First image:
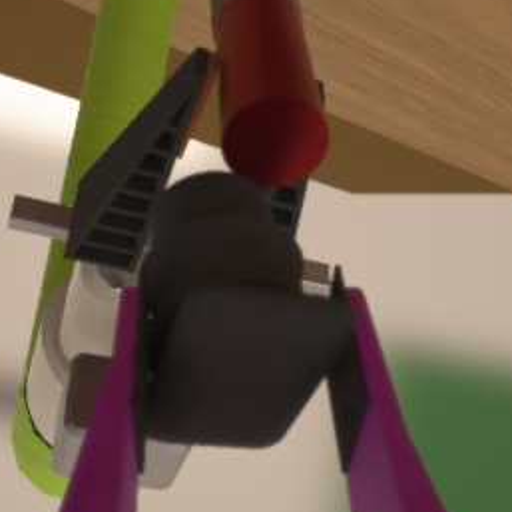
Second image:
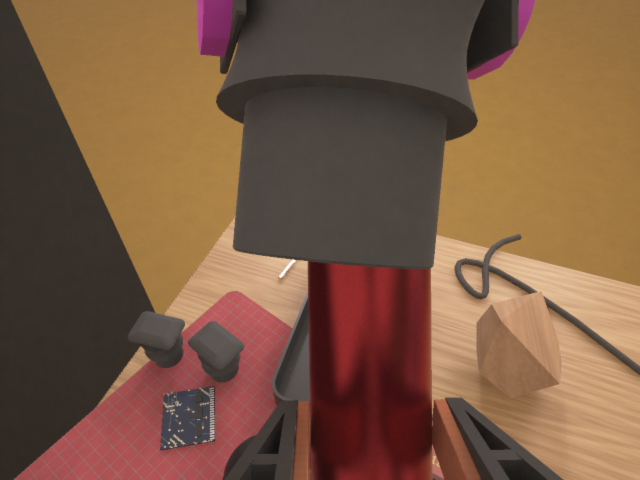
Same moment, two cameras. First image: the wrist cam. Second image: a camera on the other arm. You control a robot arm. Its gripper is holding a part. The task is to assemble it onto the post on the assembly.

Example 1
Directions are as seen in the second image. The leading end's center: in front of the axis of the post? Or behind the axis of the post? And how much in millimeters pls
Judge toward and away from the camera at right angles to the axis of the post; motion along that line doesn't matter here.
21.4 mm in front
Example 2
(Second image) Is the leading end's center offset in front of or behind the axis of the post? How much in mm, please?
21.4 mm in front
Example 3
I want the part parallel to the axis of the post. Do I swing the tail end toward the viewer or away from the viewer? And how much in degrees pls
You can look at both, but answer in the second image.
2° toward
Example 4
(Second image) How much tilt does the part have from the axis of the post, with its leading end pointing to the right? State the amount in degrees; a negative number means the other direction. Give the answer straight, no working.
-6
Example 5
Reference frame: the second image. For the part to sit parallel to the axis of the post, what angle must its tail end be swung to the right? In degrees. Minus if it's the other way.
-6
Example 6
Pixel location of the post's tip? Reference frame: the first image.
(274, 144)
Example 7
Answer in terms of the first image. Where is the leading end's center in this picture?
(209, 217)
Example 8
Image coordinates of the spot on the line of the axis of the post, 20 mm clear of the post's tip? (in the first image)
(284, 209)
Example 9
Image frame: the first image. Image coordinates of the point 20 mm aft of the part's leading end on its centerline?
(222, 284)
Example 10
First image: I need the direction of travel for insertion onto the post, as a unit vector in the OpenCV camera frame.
[0.00, -0.69, 0.72]
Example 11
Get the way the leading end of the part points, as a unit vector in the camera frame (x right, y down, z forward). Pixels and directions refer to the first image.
[-0.11, -0.69, 0.71]
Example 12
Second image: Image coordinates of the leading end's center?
(332, 258)
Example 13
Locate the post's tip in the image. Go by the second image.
(368, 257)
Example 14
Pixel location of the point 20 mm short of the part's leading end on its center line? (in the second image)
(346, 106)
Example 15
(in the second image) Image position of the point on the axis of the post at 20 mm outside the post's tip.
(367, 143)
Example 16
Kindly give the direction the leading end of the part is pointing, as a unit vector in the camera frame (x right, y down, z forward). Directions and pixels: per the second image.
[-0.09, 1.00, 0.01]
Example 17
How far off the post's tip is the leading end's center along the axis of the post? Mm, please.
1.5 mm
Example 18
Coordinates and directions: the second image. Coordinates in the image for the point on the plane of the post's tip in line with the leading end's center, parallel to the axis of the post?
(332, 269)
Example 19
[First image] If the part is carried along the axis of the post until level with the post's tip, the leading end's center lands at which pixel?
(209, 213)
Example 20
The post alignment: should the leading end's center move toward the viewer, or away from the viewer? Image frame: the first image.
Toward
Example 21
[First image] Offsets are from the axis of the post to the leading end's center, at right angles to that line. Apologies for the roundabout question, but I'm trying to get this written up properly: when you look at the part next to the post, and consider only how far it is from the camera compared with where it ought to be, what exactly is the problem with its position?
It's too far from the camera
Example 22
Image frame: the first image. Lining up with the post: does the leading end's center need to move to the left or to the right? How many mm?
14.7 mm right
